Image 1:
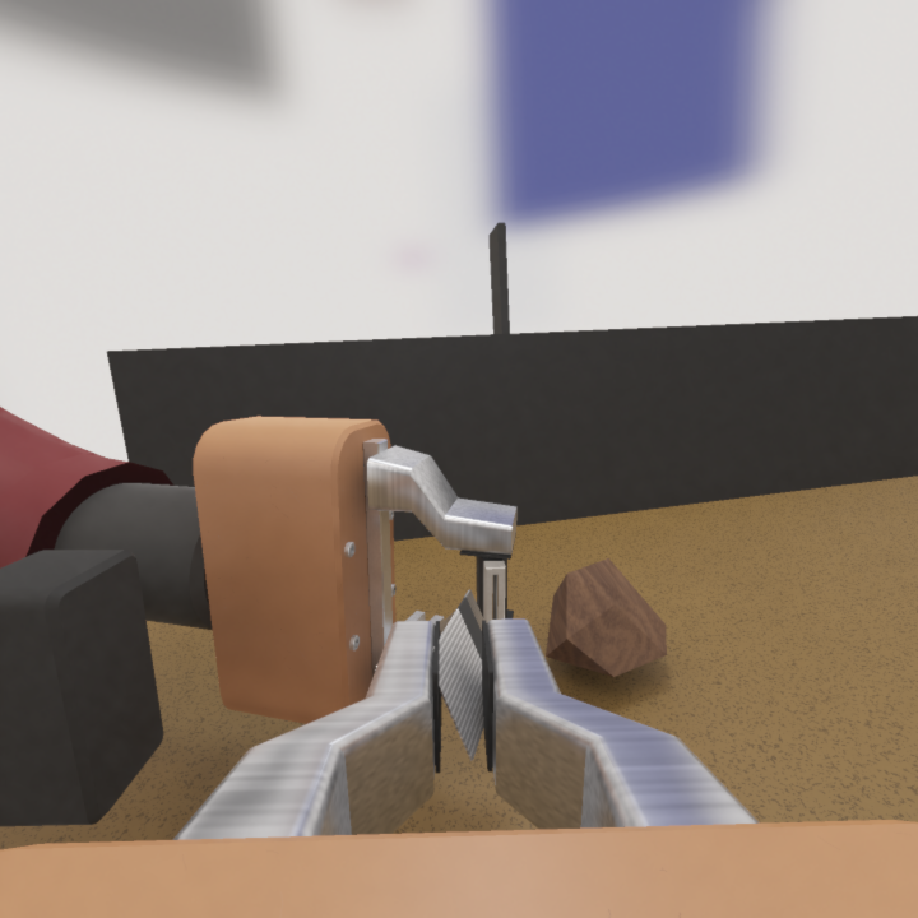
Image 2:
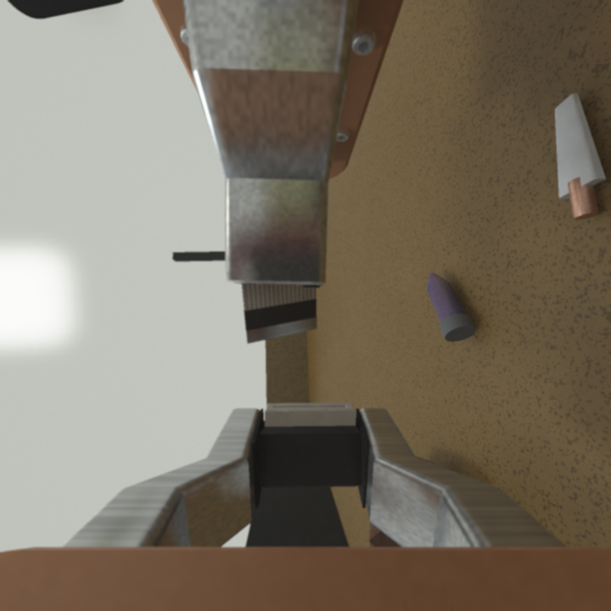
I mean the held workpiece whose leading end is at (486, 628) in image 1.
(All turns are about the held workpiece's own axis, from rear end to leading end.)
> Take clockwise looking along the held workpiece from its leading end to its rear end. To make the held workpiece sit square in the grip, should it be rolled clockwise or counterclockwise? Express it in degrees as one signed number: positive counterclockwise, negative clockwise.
24.2
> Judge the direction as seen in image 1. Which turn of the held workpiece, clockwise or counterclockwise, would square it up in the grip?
clockwise
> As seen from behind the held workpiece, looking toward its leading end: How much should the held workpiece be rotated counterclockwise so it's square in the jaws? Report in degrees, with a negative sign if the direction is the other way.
-24.2
